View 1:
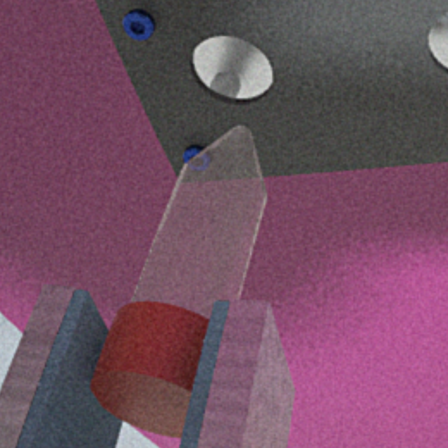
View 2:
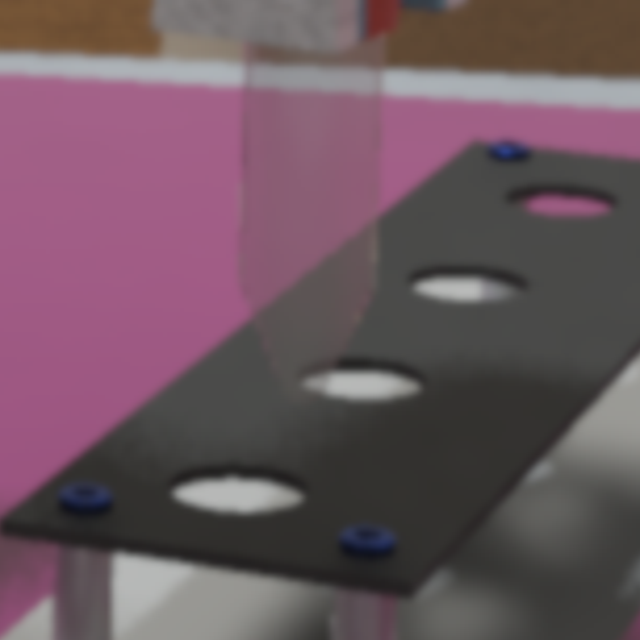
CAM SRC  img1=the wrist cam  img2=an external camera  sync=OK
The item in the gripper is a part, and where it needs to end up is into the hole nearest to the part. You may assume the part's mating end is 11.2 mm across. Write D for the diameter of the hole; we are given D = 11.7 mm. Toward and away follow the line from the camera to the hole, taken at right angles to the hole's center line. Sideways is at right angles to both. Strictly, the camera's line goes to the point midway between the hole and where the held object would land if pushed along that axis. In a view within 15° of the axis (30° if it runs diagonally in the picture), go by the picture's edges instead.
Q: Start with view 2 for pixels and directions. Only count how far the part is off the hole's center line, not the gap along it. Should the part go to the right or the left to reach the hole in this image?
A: The left

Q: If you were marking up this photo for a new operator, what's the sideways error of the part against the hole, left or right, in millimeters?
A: Right, 5.1 mm
